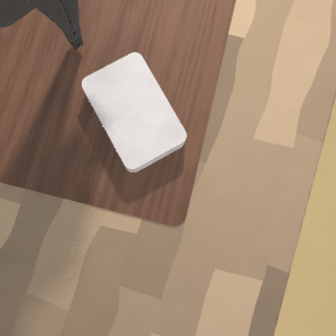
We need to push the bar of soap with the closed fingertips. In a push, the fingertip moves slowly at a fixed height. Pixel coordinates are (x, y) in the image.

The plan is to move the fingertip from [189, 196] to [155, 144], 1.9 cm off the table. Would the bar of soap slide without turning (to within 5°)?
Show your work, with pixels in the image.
In the image, it goes mostly up.
The center of mass is at [134, 112].
The push's line passes through the center of mass.
Pushing up, through the center of mass, slides it with almost no turn.
Answer: Yes.
